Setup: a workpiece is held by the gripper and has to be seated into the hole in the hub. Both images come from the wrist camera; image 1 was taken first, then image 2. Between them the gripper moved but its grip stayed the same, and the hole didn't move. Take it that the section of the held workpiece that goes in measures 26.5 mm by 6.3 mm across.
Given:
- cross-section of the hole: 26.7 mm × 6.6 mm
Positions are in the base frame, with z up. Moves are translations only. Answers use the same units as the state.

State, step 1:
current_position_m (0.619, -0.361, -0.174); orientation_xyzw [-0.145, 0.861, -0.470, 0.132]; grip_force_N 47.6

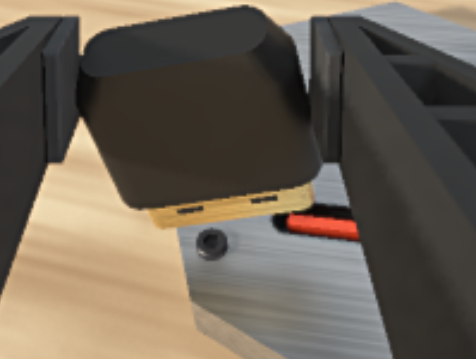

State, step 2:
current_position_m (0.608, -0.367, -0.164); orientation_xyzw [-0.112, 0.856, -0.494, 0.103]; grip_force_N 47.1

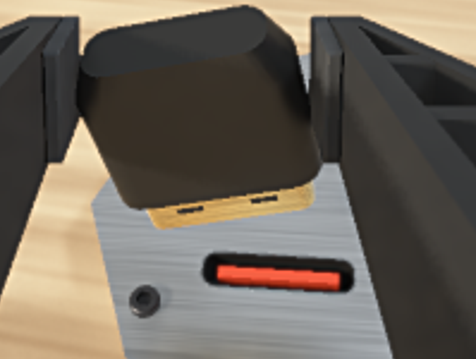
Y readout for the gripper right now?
-0.367
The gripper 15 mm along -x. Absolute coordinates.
(0.593, -0.367, -0.164)
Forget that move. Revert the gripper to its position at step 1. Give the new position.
(0.619, -0.361, -0.174)
